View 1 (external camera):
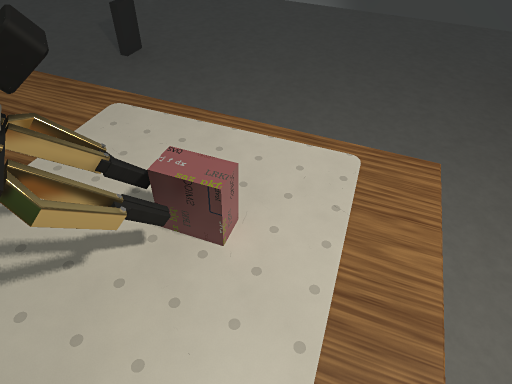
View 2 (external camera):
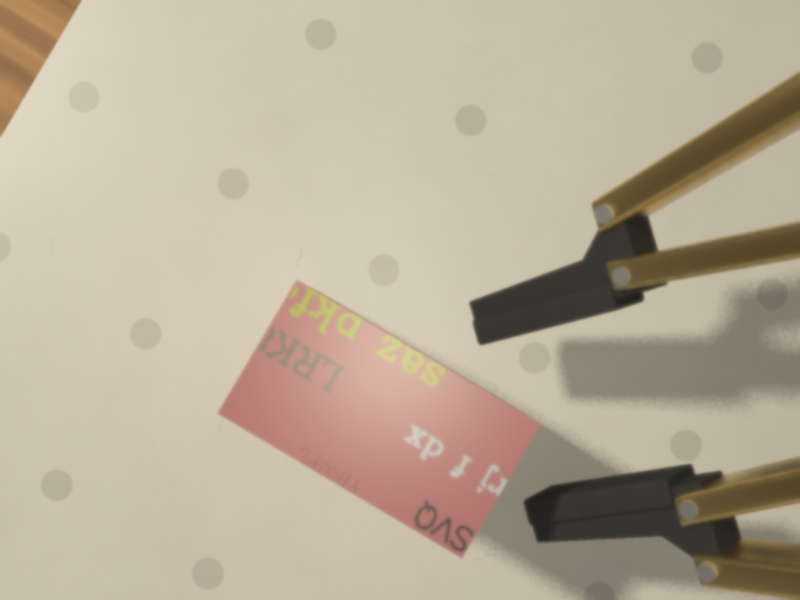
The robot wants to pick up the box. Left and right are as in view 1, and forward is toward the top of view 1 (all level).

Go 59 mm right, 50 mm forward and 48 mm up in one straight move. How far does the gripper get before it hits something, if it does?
About 13 mm
